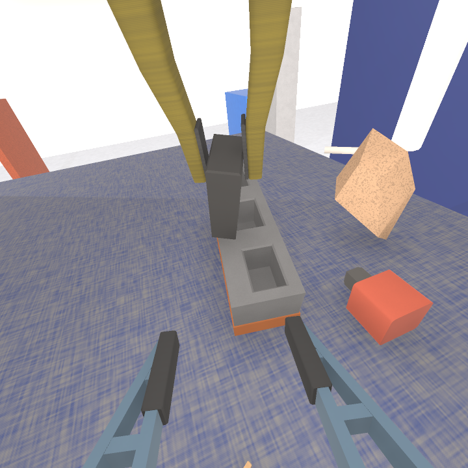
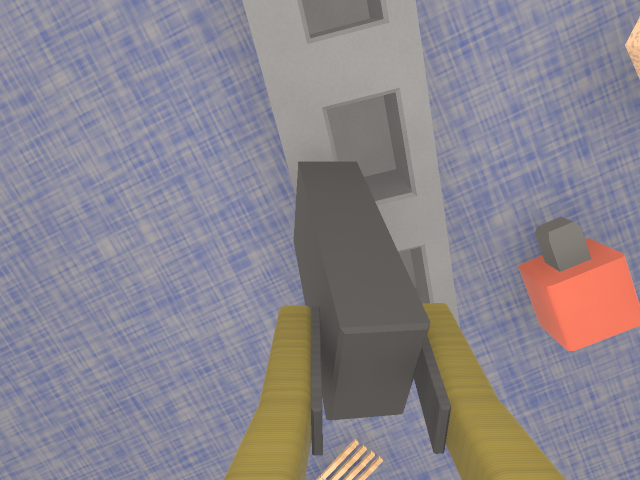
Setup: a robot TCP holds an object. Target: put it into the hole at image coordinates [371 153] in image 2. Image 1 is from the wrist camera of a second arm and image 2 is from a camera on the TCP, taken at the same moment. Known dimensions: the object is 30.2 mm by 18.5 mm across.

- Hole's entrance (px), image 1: [246, 213]
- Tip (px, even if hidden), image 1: [226, 222]
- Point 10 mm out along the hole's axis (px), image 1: [245, 204]
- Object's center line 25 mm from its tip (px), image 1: [226, 203]
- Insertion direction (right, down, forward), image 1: [0.06, 0.66, 0.75]
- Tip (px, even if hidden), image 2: [323, 201]
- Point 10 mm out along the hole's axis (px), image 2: [376, 162]
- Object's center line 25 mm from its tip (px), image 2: [336, 247]
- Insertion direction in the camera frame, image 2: [-0.04, -0.42, 0.91]
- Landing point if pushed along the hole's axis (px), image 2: [322, 197]
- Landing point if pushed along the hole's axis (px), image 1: [226, 225]
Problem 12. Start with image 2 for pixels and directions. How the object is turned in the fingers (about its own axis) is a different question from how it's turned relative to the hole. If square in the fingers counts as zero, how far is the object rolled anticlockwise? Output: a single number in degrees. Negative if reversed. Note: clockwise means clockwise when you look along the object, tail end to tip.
-5
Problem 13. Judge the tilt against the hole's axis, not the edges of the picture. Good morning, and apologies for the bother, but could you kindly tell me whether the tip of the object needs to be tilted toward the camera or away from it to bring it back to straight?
Away
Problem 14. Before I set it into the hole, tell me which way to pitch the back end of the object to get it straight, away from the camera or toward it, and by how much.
Toward the camera by 13°
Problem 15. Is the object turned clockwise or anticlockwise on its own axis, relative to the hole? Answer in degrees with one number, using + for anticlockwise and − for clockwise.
-17
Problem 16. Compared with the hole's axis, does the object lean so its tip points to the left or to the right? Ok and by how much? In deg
2 degrees left
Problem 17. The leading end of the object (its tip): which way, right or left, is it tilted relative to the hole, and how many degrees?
Left, 2°
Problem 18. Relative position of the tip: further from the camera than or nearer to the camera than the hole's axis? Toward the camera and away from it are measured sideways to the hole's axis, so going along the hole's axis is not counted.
Further
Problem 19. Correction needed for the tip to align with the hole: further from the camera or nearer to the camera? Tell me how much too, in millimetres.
9 mm nearer
